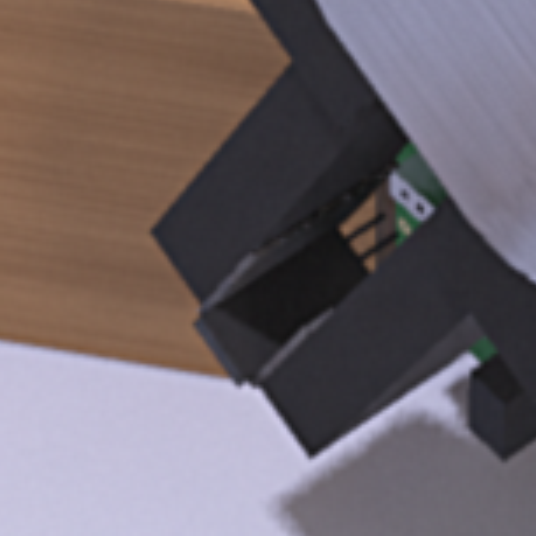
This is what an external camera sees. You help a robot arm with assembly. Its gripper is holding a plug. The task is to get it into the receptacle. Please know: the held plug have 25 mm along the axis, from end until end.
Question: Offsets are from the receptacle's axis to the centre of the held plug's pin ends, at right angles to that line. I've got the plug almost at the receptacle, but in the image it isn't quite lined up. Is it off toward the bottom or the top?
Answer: bottom
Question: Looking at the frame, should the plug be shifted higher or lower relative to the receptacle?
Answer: Higher
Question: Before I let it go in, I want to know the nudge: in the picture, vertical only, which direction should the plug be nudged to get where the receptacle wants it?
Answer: Up
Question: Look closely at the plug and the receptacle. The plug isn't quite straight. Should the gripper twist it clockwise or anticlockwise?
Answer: anticlockwise
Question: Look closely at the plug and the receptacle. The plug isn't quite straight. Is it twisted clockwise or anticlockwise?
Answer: clockwise
